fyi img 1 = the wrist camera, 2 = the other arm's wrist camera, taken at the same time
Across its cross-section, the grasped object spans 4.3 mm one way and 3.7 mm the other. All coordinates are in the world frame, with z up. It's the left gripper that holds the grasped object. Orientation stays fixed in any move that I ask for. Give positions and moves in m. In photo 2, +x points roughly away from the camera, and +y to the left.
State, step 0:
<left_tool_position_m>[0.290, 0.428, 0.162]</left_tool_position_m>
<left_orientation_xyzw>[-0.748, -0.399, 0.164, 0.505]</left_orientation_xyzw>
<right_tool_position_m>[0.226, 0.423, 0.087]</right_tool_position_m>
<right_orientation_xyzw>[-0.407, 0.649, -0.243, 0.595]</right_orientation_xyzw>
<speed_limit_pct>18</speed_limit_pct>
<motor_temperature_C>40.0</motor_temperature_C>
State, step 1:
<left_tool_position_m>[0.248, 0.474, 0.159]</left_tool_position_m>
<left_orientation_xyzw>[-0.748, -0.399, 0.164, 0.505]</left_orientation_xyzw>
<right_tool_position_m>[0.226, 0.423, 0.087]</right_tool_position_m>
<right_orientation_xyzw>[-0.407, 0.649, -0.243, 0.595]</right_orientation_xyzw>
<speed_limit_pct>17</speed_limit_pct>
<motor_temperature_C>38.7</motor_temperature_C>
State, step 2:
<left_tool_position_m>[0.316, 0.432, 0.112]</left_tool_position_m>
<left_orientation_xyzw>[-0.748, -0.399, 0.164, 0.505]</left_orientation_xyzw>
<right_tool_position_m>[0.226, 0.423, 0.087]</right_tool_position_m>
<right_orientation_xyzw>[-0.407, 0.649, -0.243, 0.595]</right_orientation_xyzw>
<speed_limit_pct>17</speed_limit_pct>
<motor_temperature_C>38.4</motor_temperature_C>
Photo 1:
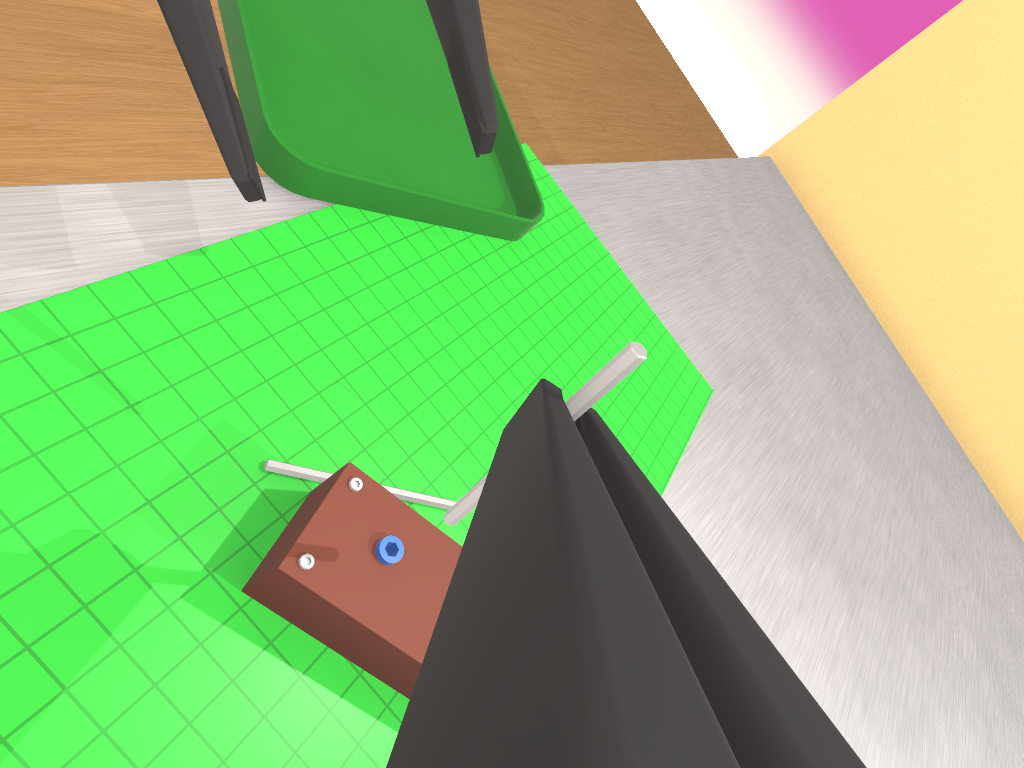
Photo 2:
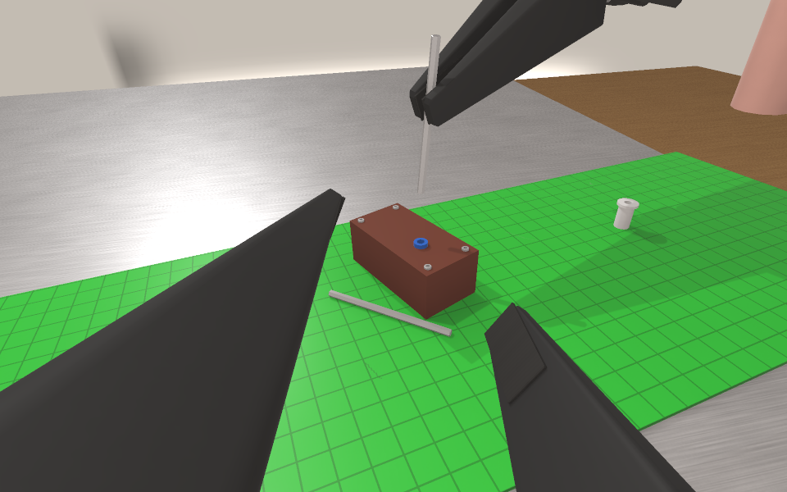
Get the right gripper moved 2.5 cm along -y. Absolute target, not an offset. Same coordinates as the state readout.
[0.226, 0.398, 0.087]
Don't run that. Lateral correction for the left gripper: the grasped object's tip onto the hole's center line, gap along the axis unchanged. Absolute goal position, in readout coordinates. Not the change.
[0.316, 0.432, 0.112]
